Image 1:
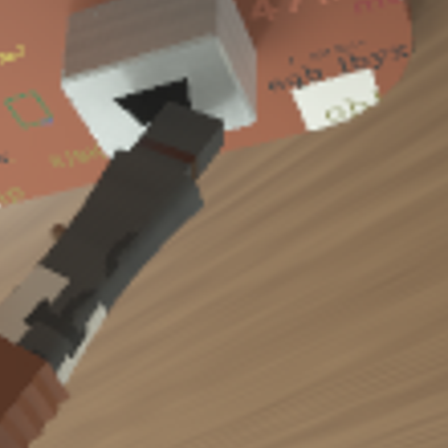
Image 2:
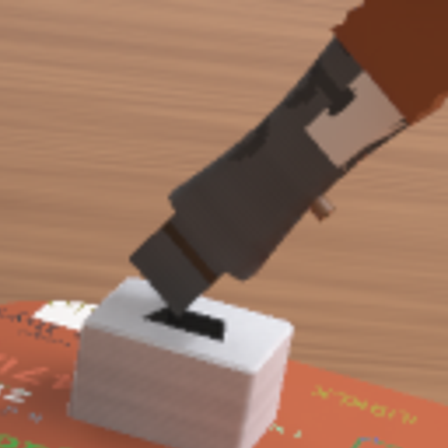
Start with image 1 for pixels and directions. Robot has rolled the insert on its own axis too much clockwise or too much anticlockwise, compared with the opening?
clockwise
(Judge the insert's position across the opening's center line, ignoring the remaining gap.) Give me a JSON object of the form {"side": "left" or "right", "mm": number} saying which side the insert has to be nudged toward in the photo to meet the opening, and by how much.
{"side": "left", "mm": 4.5}
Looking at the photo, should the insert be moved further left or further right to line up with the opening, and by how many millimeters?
Further left, 4.5 mm
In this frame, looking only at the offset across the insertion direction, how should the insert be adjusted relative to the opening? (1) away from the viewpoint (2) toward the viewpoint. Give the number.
2
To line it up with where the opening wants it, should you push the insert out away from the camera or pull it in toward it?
Pull in
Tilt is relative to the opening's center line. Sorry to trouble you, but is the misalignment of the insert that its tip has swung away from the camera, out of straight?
No
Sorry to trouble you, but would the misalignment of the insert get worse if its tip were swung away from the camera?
No
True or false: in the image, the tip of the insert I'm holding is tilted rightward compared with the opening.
True
